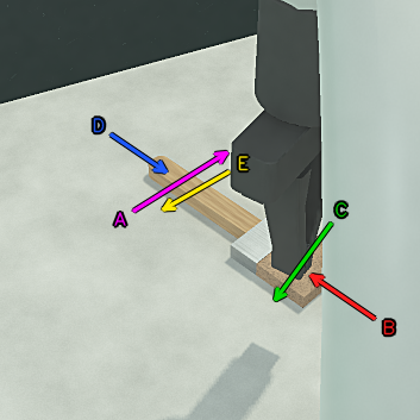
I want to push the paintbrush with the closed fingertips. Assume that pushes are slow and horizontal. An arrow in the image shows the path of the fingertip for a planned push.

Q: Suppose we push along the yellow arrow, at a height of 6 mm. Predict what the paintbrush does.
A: It slides, and turns counterclockwise by about 25° (seen from above).
